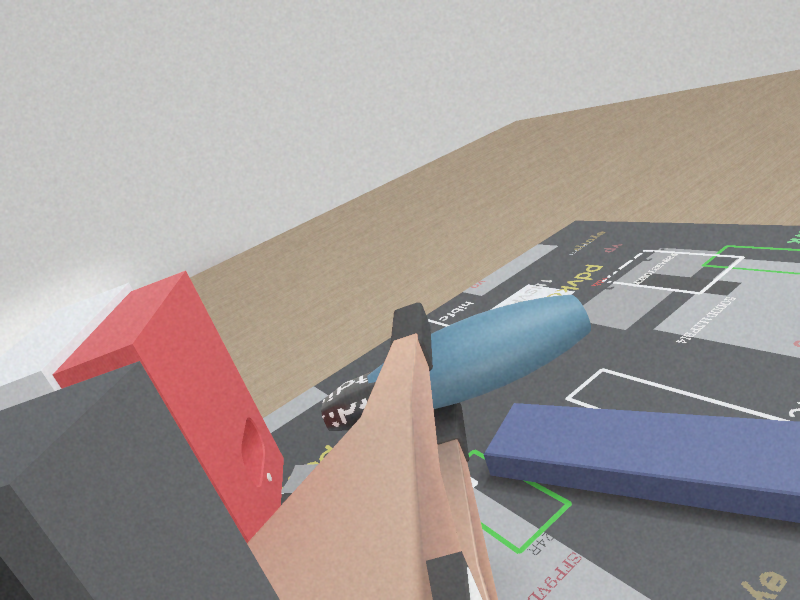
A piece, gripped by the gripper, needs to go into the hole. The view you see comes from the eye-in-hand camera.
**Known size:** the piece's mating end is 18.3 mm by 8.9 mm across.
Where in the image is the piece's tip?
(326, 414)

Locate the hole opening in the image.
(253, 450)

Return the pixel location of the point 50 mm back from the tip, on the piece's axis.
(516, 338)

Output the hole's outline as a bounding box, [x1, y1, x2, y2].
[242, 419, 264, 485]

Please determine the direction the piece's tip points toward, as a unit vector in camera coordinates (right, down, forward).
[-0.93, 0.37, 0.00]

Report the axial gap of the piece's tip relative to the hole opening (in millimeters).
18.2 mm

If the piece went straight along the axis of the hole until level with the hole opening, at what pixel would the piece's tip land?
(257, 442)

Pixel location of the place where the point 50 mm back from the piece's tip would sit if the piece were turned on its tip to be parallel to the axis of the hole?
(515, 341)

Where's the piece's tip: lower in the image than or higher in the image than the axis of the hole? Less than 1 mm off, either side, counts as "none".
Higher

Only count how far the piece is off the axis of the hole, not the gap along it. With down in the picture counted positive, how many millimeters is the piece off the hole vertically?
-1.6 mm

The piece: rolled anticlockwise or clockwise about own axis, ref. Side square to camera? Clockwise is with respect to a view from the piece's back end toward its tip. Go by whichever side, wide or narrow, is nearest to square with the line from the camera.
Anticlockwise

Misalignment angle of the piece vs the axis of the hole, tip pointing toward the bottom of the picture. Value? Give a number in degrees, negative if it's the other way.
0

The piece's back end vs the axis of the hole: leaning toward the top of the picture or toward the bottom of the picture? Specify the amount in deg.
0°

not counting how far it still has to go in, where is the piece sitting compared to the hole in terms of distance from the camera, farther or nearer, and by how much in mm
farther, 4.6 mm

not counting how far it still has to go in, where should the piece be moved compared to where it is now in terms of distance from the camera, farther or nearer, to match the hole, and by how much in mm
nearer, 4.6 mm

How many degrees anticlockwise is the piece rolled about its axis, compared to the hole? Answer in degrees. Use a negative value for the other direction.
-12

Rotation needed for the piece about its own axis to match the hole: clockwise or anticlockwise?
Anticlockwise

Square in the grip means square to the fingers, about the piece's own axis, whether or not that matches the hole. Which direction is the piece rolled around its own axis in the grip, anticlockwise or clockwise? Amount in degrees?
Clockwise, 9°

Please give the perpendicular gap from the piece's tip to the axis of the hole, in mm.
4.8 mm
